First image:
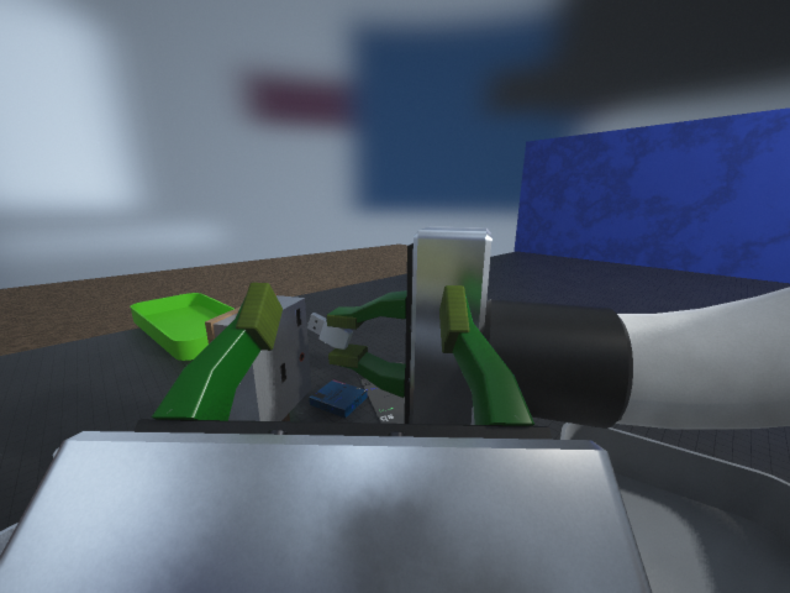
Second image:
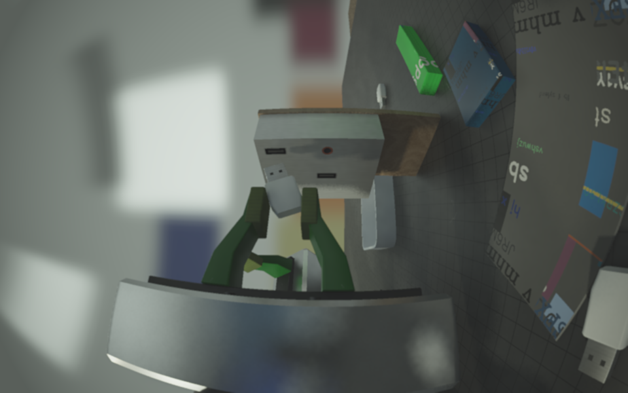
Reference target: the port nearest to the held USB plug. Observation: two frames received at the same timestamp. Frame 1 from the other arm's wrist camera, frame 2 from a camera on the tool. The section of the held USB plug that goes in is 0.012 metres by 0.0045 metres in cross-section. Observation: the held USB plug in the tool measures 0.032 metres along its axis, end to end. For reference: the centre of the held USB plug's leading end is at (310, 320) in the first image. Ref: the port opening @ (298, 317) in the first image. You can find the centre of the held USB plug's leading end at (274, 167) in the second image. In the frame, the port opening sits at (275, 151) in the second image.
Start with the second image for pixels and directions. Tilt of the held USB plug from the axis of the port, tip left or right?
Left
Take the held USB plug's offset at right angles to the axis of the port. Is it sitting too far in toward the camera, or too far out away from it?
Too far out away from it
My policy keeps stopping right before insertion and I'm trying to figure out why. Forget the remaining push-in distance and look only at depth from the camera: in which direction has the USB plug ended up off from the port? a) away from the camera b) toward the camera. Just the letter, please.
a
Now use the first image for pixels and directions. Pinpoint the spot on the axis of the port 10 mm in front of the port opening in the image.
(311, 318)
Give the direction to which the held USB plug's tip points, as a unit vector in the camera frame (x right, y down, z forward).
[-0.88, -0.43, 0.18]
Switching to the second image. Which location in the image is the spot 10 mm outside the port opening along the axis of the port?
(273, 163)
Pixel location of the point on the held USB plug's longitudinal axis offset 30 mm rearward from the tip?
(289, 209)
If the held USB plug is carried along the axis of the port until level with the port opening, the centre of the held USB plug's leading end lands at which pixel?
(275, 154)
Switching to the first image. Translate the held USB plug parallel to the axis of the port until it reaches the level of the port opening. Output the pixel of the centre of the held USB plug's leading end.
(296, 318)
